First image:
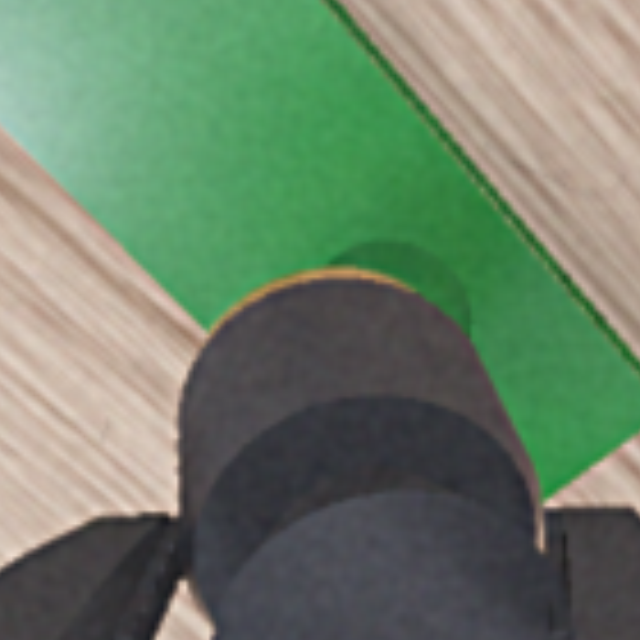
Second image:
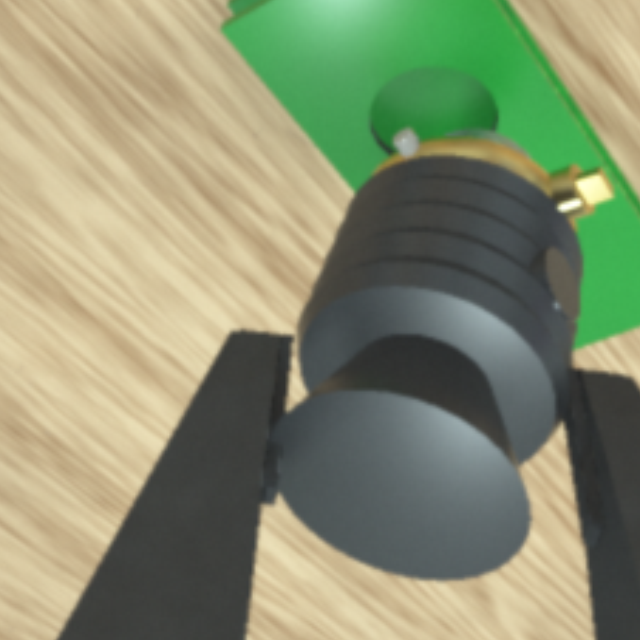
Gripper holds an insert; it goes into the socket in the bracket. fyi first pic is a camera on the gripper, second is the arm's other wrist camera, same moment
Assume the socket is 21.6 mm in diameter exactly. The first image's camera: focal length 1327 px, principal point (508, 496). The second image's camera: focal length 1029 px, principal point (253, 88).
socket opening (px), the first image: (389, 321)
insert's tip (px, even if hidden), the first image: (321, 355)
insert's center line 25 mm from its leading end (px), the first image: (344, 447)
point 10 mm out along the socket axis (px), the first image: (382, 348)
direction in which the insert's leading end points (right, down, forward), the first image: [-0.21, -0.48, 0.85]
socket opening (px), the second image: (433, 119)
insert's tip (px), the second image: (479, 177)
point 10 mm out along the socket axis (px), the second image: (434, 156)
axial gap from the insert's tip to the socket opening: 13.6 mm
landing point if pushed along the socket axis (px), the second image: (474, 126)
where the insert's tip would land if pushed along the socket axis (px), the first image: (335, 317)
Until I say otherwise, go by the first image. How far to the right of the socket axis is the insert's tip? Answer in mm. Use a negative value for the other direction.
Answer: -6.8
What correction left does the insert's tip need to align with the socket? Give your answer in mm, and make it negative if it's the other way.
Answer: -6.8
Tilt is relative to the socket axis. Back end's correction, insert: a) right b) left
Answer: b
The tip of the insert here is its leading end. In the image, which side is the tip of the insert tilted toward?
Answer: Left
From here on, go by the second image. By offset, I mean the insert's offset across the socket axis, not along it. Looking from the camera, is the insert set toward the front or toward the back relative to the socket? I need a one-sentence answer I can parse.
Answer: It is set toward the back.
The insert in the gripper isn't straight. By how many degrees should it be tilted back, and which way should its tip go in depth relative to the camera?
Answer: 5°, tip toward the camera
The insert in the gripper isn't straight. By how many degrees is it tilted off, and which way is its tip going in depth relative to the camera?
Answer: 5°, tip away from the camera
